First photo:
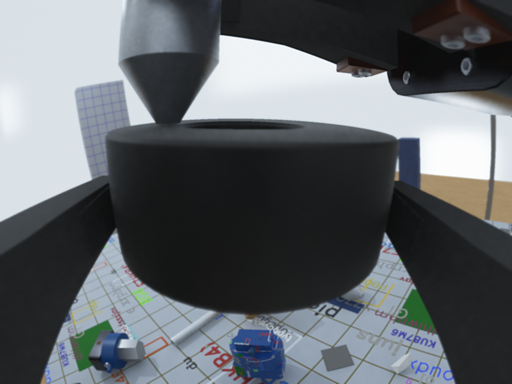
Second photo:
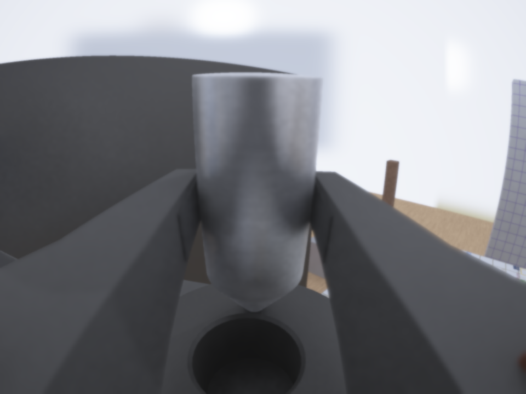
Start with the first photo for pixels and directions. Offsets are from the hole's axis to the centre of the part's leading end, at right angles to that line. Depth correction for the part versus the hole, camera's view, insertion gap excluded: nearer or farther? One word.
nearer
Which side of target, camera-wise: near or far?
Far.
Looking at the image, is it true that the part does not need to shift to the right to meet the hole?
No
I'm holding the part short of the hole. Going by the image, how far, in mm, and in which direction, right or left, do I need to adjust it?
20 mm, right
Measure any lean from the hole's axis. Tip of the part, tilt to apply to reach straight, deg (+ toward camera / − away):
-2°
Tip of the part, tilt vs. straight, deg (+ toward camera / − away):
2°
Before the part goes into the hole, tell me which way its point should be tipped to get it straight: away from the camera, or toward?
Away
